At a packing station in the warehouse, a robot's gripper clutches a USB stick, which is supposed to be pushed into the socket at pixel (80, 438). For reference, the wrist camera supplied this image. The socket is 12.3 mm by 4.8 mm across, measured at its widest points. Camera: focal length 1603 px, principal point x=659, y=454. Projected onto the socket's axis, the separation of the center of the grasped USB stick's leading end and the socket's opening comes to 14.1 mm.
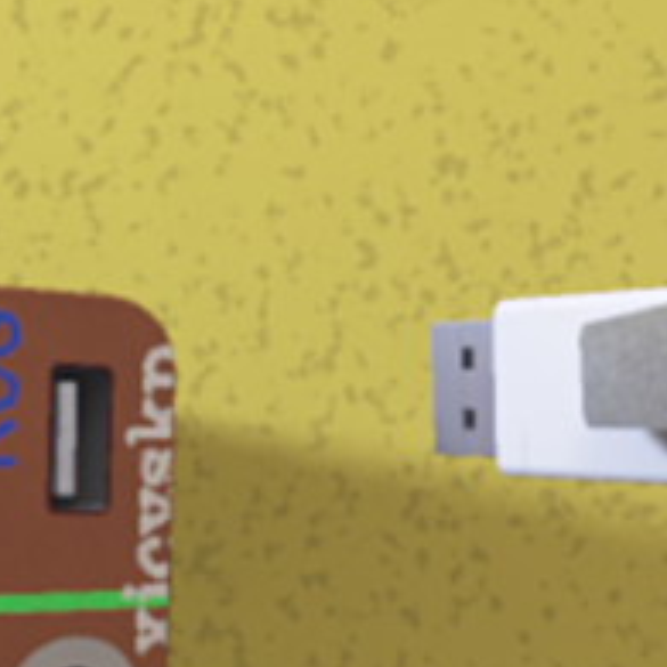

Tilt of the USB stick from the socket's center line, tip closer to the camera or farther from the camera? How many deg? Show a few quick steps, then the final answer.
If it were straight, the USB stick would be seen about 33° from end-on
It's seen about 35° from end-on
Its tail end leans 35 - 33 = 2° farther from the camera, so its tip points closer to the camera
Answer: 2° closer
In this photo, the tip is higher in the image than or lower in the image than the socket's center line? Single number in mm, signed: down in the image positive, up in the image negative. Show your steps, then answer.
Tip at x=451, y=388, socket at x=80, y=438
Gap along the axis ≈ 14.1 mm
Pushed straight in, it lands at x=373, y=391
Its miss has a component of 44.5 px up in the image
Scale that way ≈ 10.84 px/mm
Offset = 44.5 / 10.84 = 4.1 mm
Answer: -4.1
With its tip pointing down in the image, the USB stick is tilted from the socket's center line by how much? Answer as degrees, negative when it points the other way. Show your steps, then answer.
Tip at x=451, y=388
10 mm back along its center line: x=518, y=388
If it were straight, that would be at x=514, y=386
The difference has a component of 1.3 px down in the image
At about 11.55 px/mm, that's 1.3 / 11.55 = 0.1 mm
Its tail end leans asin(0.1 / 10) = 1° that way, so its tip points up in the image
Answer: -1
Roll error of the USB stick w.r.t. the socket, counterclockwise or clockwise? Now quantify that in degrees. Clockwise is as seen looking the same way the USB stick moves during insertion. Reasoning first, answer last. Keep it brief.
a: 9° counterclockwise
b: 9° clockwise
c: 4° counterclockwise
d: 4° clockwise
Across its tip, its midline runs from x=449, y=322 to x=453, y=454
Matched to the socket, that would run from x=453, y=323 to x=449, y=454
So it's rolled about 4° counterclockwise
Answer: c
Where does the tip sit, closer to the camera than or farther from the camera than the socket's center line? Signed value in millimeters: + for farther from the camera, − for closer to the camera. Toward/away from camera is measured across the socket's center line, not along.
+28.9
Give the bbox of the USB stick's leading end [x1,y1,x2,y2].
[429, 322, 472, 455]
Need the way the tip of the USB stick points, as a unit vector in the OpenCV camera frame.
[-0.68, -0.03, 0.73]
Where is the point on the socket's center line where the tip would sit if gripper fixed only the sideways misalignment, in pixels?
x=145, y=440
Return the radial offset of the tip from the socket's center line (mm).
29.1
